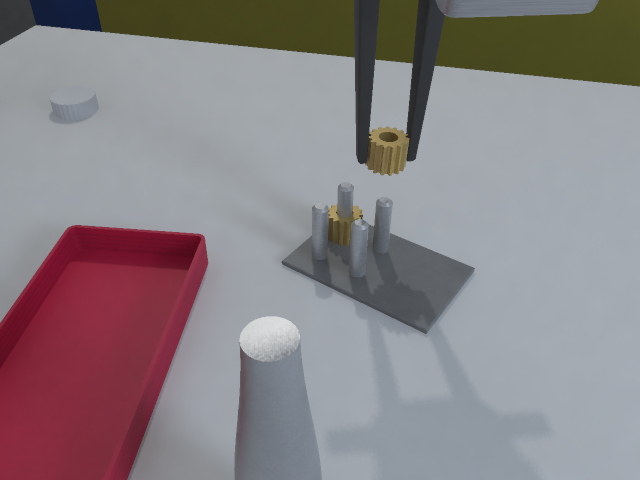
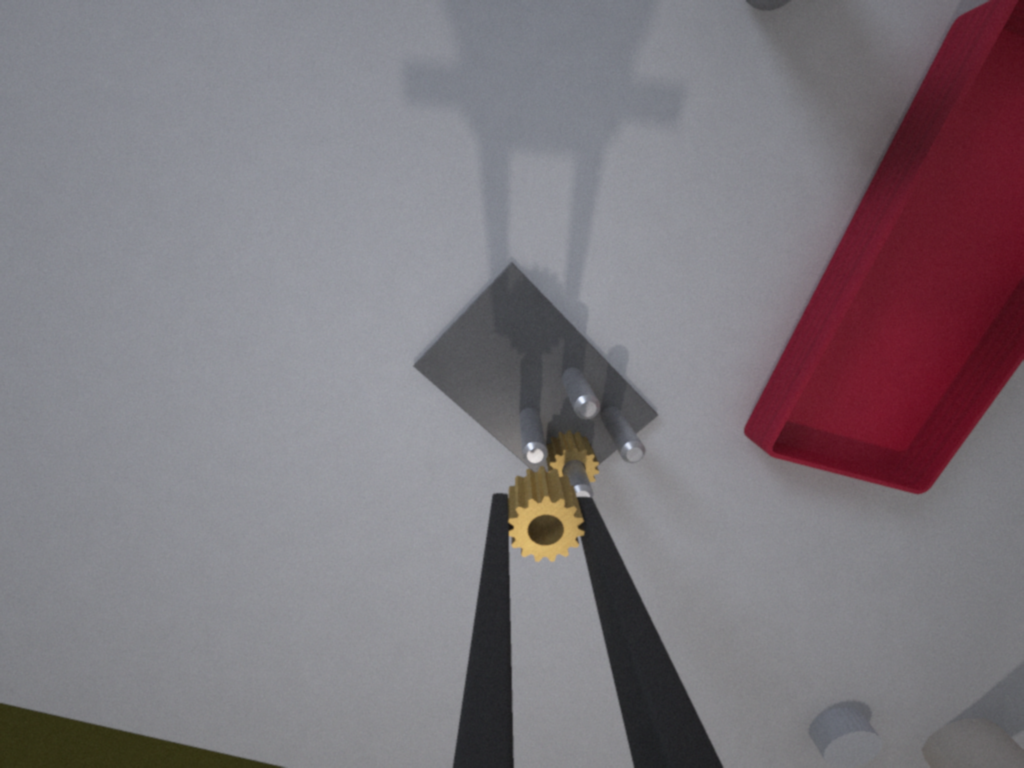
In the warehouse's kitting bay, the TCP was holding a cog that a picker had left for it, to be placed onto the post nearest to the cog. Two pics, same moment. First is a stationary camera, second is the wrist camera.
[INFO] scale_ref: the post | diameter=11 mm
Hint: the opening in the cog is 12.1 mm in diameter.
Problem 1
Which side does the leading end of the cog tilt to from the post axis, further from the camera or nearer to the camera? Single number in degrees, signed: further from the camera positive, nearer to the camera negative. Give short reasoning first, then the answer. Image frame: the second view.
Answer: If it were straight, the cog would be seen about 35° from end-on
It's seen about 32° from end-on
Its tail end leans 35 - 32 = 3° nearer to the camera, so its leading end points further from the camera
So: 3
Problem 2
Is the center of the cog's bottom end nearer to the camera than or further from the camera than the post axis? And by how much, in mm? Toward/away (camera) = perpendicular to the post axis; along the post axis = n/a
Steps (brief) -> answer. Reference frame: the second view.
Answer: The second view: leading end at (541, 496), post at (535, 455)
The first view: leading end at (385, 164), post at (384, 199)
Let g be the gap along the axis, d the offset away from the second view's camera, and s the offset to the right in the second view
s ≈ 0.1 mm
In the second view it looks 15.4 mm out along the axis: 0.49 g + 0.87 d = 15.4
In the first view it looks 22.3 mm out along the axis: 0.82 g + 0.51 d - 0.25 s = 22.3
Solving: g = 25.0 mm, d = 3.6 mm
So: 3.6 mm further
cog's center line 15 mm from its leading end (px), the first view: (387, 144)
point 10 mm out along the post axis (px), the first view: (385, 187)
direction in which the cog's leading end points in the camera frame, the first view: [-0.02, 0.76, 0.65]
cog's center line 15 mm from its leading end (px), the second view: (544, 520)
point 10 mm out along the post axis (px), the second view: (536, 467)
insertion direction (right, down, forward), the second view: [-0.02, -0.34, 0.94]
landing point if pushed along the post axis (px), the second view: (536, 463)
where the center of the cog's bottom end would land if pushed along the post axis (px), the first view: (382, 196)
